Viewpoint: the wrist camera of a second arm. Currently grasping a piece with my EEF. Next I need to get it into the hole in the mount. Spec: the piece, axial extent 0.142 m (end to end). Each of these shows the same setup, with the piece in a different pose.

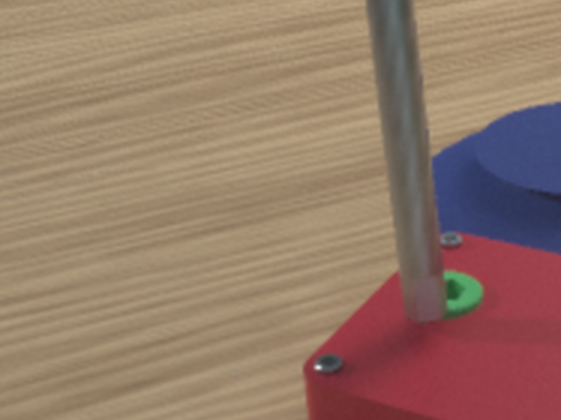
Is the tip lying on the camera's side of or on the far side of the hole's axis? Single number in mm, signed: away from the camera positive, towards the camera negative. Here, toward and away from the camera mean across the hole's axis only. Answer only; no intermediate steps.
-10.4

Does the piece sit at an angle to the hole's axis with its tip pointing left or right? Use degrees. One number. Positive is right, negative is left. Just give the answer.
3.7

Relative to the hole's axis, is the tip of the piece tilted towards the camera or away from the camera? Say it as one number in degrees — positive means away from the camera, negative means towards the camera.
-6.9

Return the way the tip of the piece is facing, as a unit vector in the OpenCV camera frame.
[0.12, 0.92, 0.37]

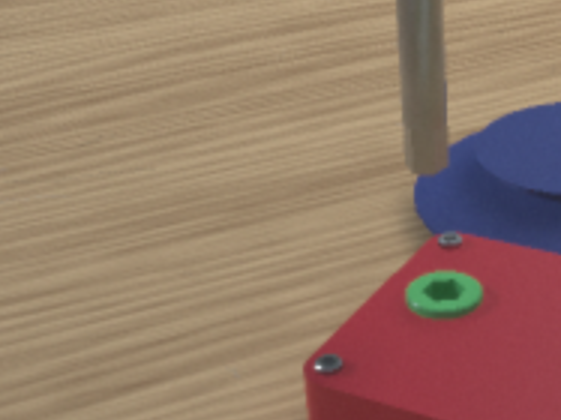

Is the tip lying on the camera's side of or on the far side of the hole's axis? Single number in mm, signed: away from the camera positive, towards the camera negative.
1.1

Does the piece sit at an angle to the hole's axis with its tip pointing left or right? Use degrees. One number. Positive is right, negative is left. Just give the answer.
0.0

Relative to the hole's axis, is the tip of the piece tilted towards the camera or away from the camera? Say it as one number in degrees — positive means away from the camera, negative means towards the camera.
0.0

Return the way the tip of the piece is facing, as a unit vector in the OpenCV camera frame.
[0.05, 0.88, 0.48]

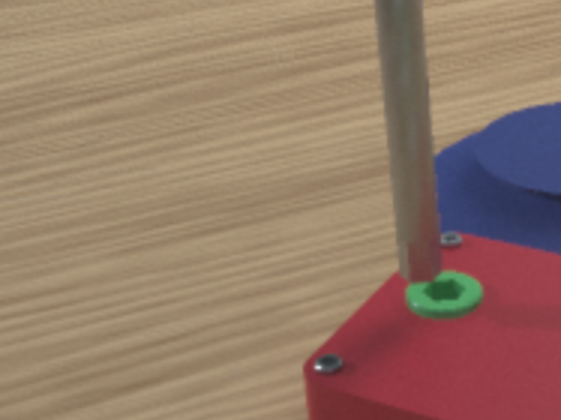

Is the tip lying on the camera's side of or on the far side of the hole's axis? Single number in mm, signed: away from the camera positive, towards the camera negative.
-4.2

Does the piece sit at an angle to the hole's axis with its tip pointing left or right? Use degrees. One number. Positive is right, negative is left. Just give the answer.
1.8

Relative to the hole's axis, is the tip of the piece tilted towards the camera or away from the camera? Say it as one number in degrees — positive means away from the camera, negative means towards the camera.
-0.4

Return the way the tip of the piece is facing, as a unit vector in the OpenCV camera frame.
[0.08, 0.88, 0.47]

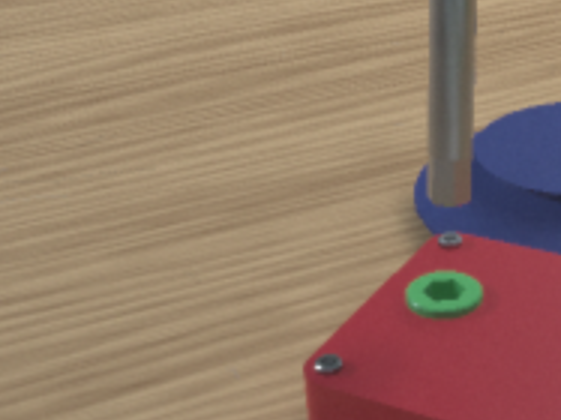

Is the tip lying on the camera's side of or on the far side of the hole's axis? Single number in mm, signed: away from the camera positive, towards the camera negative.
-3.1

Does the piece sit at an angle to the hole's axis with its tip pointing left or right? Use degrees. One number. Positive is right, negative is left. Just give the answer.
-3.2

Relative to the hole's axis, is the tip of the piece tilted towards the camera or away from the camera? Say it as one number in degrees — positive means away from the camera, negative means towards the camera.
-6.6

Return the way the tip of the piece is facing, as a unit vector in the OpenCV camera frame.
[0.00, 0.93, 0.37]

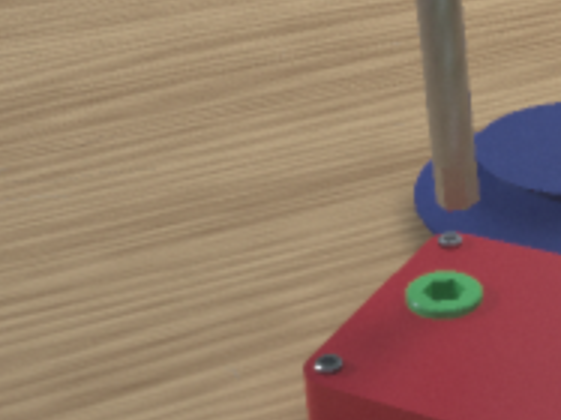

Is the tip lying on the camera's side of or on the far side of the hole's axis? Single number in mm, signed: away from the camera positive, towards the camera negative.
5.7

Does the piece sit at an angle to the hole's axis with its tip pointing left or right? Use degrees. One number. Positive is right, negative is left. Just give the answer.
3.2

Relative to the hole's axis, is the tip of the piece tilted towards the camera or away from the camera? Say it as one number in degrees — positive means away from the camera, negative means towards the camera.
-1.3

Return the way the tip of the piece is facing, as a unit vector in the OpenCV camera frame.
[0.11, 0.88, 0.45]

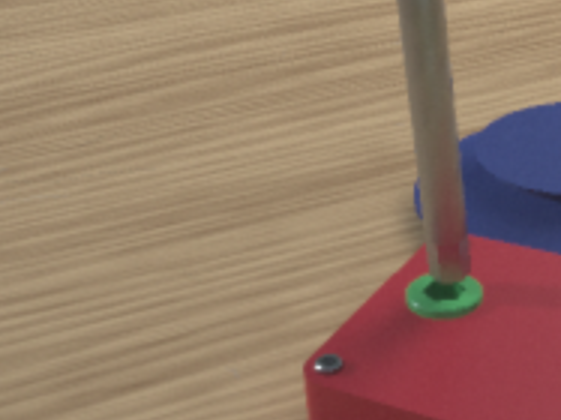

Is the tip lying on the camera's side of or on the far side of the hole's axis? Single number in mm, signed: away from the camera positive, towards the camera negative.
2.7

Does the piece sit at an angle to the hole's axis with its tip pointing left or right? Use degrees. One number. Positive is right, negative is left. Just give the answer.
3.5

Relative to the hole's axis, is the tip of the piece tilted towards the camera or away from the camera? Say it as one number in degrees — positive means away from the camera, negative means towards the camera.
1.7

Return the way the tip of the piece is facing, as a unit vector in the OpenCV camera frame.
[0.11, 0.86, 0.50]

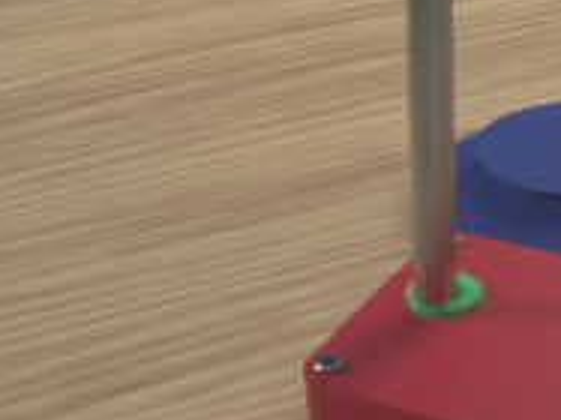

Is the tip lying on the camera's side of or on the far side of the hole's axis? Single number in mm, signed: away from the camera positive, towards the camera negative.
-2.7

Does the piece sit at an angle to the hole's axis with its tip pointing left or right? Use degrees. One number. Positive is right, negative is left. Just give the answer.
-1.2

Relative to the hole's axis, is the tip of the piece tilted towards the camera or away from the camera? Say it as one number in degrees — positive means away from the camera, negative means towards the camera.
-2.1

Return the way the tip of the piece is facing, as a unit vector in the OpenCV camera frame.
[0.03, 0.90, 0.44]

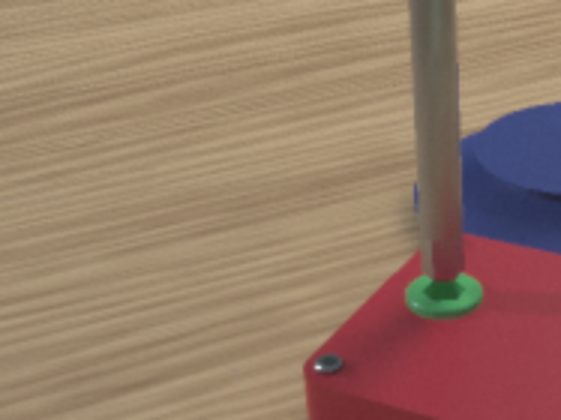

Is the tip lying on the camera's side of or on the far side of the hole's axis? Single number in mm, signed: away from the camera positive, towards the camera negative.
0.0

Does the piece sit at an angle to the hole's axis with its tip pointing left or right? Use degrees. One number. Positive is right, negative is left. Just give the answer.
0.0

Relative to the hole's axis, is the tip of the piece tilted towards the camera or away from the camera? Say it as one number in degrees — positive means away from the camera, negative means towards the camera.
0.0

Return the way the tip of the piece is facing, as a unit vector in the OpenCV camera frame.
[0.05, 0.88, 0.48]
